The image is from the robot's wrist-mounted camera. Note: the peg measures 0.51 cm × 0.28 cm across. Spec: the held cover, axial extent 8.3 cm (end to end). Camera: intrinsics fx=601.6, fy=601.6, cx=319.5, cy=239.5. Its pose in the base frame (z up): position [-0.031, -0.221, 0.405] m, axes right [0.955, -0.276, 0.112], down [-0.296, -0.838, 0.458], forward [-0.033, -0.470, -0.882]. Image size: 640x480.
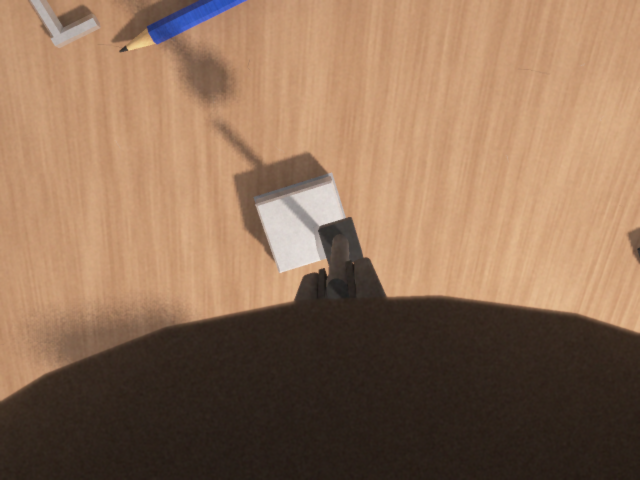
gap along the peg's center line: 6.8 mm
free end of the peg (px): (321, 253)
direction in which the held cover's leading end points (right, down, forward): [0.04, -0.15, 0.99]
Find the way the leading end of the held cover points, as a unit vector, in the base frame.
[0.05, -0.35, -0.93]
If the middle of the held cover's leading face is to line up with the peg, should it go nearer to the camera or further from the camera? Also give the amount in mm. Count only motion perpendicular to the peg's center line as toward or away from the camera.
further, 5.3 mm
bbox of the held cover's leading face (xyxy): [318, 216, 363, 264]
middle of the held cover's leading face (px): (340, 240)
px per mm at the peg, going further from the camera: 2.4
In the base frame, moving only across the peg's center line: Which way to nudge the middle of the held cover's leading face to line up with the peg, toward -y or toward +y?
-y
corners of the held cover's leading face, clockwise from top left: (318, 226), (351, 216), (363, 254), (330, 264)
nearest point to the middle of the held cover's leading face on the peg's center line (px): (322, 258)
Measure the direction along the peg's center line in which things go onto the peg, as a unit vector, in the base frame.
[0.00, -0.21, -0.98]
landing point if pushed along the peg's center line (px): (339, 235)
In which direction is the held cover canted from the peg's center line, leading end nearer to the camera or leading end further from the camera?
further
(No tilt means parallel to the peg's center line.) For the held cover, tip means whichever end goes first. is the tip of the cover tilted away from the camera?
yes
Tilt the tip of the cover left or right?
Left
